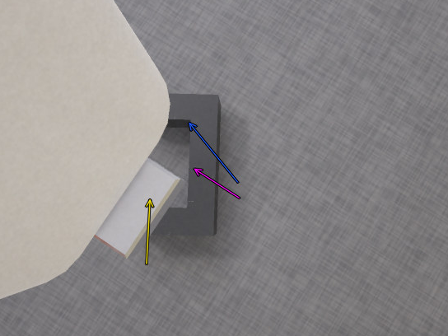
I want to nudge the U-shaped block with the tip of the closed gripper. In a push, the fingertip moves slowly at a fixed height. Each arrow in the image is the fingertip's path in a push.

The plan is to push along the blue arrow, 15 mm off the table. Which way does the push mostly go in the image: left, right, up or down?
up

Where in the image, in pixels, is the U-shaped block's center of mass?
(187, 165)

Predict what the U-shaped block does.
It slides, and turns counterclockwise by about 20° (seen from above).
